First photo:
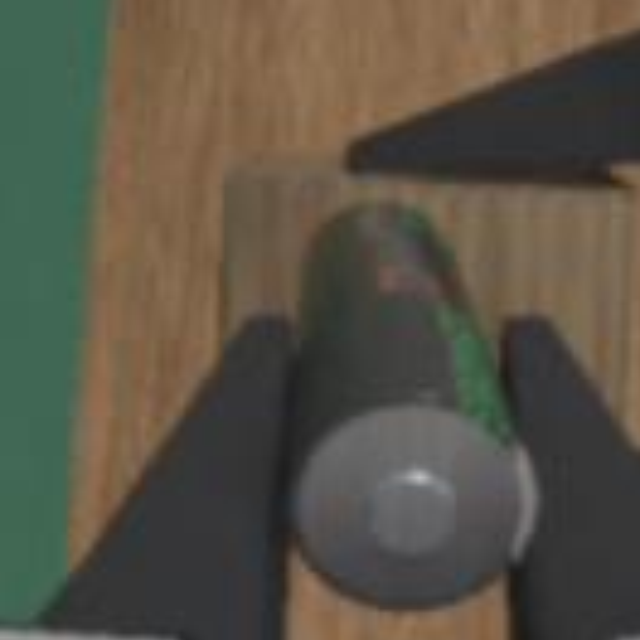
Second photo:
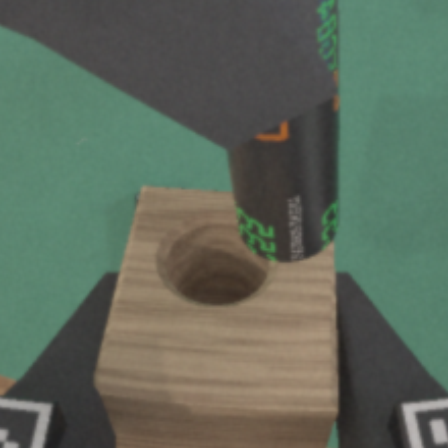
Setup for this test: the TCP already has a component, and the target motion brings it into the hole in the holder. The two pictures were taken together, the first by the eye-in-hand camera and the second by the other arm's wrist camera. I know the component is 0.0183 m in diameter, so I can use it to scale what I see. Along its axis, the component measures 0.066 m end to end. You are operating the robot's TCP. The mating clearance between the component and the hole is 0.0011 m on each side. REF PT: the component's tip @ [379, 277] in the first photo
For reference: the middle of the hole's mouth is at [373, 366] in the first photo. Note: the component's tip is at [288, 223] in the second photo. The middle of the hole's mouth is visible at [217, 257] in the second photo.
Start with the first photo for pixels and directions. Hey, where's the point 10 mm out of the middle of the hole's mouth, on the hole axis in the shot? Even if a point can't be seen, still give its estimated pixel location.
[373, 385]

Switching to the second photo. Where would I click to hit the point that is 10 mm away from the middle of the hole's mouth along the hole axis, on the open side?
[216, 223]

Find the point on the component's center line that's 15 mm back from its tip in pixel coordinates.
[284, 166]

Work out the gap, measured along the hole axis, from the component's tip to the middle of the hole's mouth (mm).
11.2

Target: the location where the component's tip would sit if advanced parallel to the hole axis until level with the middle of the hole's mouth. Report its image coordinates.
[285, 260]

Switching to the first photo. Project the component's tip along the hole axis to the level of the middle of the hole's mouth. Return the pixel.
[379, 261]

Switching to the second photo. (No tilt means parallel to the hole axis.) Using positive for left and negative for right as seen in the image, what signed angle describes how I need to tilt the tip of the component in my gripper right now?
6°

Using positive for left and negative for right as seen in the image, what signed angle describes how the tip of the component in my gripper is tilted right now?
-6°

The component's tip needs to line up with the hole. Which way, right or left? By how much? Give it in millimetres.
13.2 mm left

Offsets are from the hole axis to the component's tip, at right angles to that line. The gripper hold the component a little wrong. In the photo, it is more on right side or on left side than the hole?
Right side

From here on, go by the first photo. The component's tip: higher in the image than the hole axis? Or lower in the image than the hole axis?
higher
